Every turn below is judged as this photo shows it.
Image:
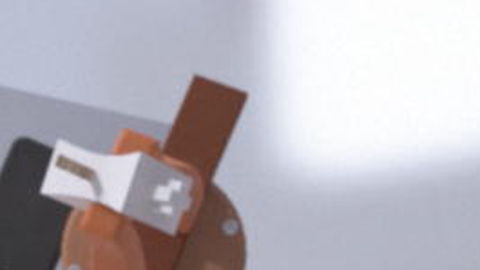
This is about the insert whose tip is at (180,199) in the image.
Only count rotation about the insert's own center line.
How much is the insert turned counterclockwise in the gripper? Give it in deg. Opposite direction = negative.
6
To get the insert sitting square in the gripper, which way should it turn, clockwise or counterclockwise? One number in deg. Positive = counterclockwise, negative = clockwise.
-6
